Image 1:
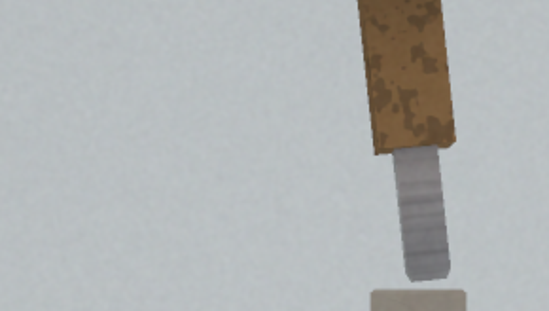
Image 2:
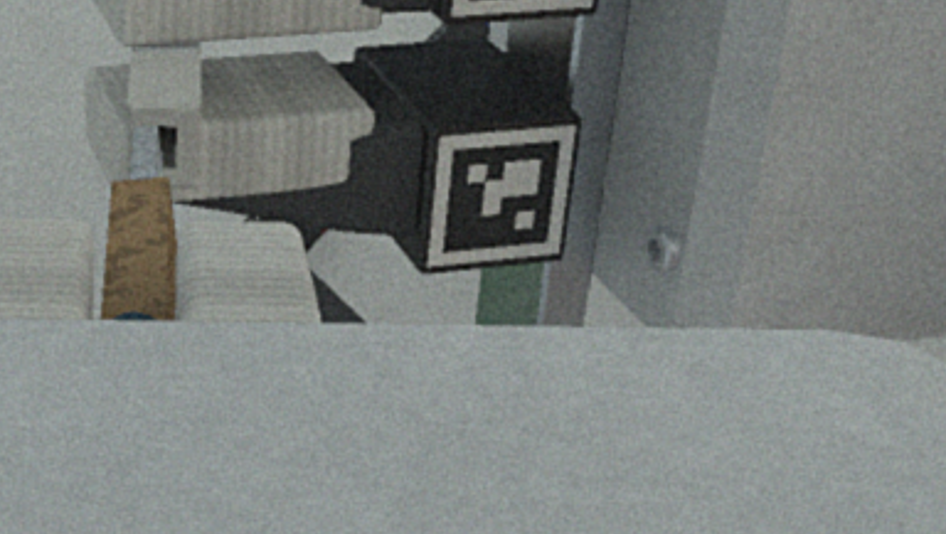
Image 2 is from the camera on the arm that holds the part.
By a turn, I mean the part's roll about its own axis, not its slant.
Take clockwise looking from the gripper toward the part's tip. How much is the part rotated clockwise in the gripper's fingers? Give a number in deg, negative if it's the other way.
-7
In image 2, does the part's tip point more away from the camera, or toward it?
Away
